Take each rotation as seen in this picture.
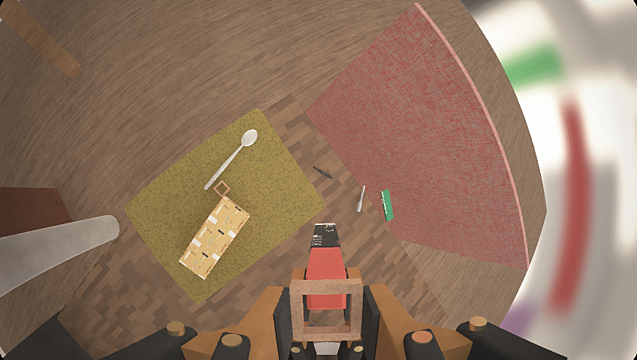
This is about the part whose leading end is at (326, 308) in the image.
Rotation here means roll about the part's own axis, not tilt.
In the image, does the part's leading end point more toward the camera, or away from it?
away

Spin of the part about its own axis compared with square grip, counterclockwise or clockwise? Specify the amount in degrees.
0°
